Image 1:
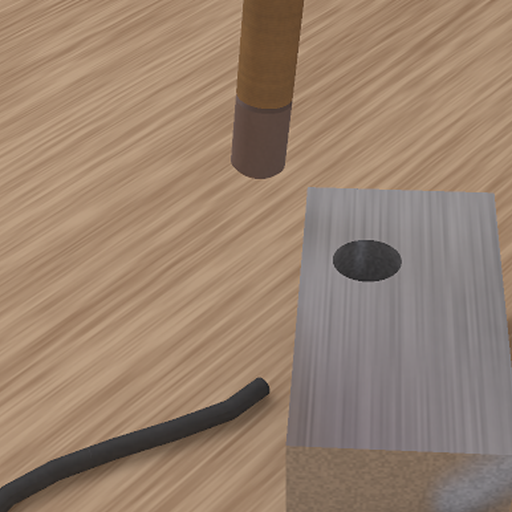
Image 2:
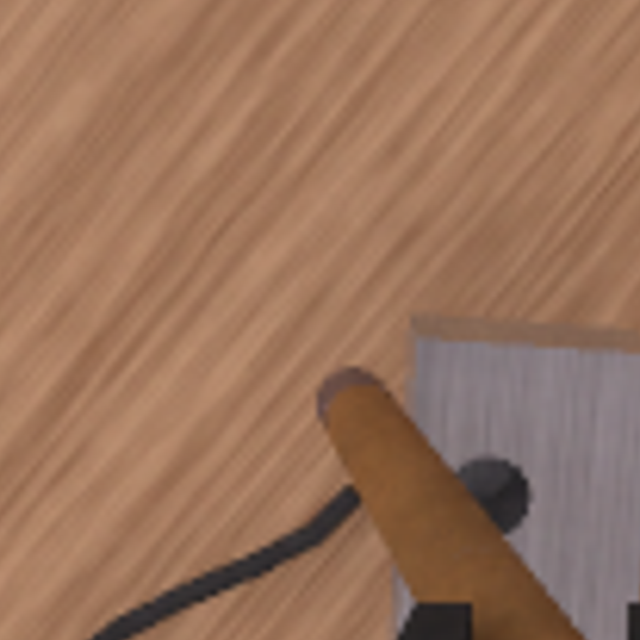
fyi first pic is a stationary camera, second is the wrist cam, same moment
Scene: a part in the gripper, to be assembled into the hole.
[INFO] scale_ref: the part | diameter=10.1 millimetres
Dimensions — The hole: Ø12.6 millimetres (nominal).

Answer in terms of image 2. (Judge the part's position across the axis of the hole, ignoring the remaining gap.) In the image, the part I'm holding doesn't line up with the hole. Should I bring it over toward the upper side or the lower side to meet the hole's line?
lower
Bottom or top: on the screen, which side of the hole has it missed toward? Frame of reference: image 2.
top
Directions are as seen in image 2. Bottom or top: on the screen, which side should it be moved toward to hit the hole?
bottom
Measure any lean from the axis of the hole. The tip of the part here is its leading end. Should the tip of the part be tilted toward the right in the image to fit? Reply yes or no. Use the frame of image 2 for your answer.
yes
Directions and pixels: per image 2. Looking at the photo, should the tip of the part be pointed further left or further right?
It should be pointed further right.
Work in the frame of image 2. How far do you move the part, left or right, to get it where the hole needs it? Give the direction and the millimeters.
20 mm right
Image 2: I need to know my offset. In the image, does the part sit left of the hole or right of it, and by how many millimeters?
Left of it, 20 mm
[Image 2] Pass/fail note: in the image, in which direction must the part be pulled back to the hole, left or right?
Right
